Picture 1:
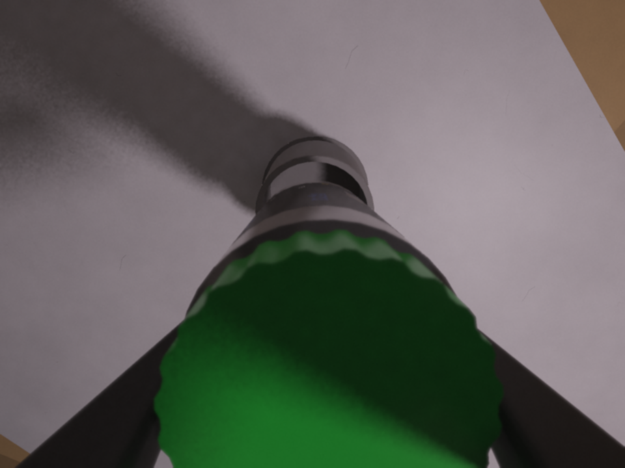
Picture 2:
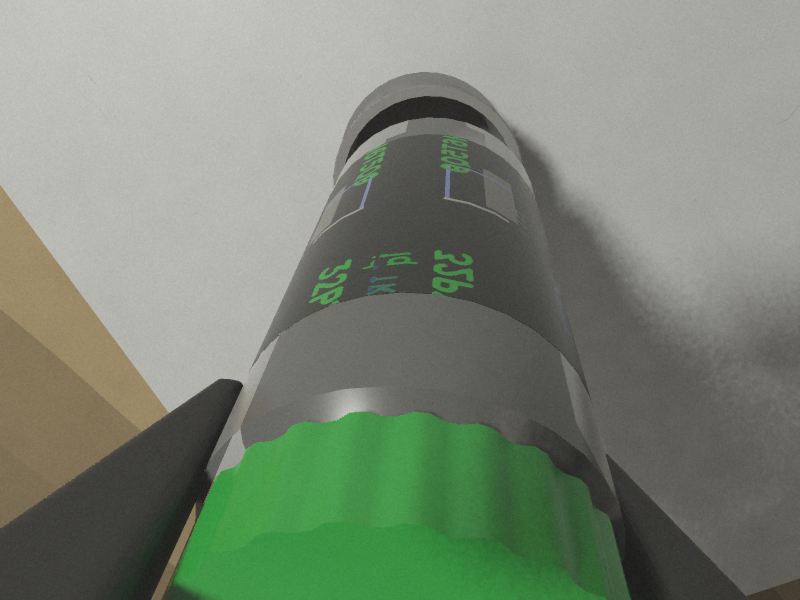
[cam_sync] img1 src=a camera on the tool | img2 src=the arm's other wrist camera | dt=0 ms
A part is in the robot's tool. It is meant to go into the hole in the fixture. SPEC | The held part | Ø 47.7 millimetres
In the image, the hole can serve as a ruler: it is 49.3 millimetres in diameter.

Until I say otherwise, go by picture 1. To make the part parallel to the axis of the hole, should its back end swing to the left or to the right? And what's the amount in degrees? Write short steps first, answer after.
Leading end at (314, 242)
50 mm back along its center line: (317, 283)
If it were straight, that would be at (313, 315)
The difference has a component of 4.4 px to the right
At about 3.75 px/mm, that's 4.4 / 3.75 = 1.2 mm
Its back end leans asin(1.2 / 50) = 1° that way, so its leading end points to the left
So: 1° left

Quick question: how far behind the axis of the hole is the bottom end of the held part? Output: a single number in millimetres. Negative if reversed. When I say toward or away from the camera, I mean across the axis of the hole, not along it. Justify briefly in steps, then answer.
Leading end at (314, 242), hole at (314, 214)
Gap along the axis ≈ 33.3 mm
Pushed straight in, it lands at (314, 213)
Its miss has a component of 0.8 px toward the viewer
Scale that way ≈ 2.05 px/mm
Offset = 0.8 / 2.05 = 0.4 mm
So: -0.4

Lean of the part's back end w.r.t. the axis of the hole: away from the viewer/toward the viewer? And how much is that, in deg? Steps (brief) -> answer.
Leading end at (314, 242)
50 mm back along its center line: (317, 283)
If it were straight, that would be at (313, 315)
The difference has a component of 30.0 px toward the viewer
At about 3.24 px/mm, that's 30.0 / 3.24 = 9.3 mm
Its back end leans asin(9.3 / 50) = 11° that way, so its leading end points away from the viewer
So: 11° toward
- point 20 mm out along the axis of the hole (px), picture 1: (314, 230)
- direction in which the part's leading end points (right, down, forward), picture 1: [-0.02, -0.20, 0.98]
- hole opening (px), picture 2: (428, 186)
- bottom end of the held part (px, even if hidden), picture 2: (432, 216)
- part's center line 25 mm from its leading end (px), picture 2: (428, 267)
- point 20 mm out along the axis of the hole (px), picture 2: (431, 201)
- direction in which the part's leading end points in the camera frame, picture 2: [0.08, -0.53, 0.85]
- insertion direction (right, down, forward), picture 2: [0.01, -0.38, 0.93]
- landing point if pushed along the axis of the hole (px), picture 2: (428, 187)
